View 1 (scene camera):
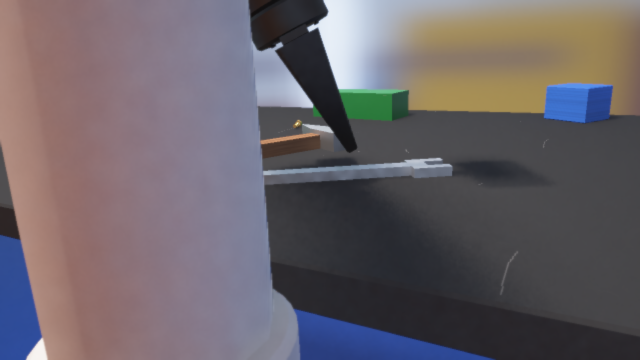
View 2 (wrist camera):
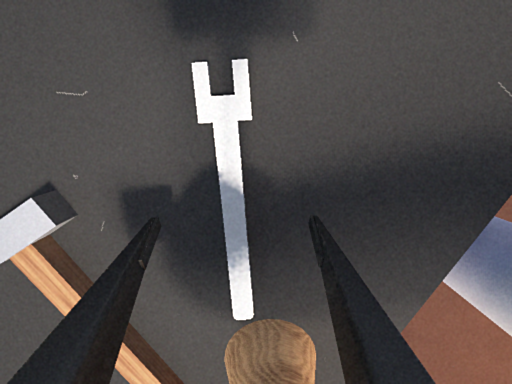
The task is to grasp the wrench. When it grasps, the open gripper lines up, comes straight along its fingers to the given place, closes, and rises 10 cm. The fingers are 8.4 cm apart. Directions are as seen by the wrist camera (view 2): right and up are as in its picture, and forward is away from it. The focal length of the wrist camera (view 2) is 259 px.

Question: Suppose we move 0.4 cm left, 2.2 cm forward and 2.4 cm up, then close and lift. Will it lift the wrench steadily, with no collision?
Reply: Yes

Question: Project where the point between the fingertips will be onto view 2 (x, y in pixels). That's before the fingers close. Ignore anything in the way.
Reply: (232, 180)
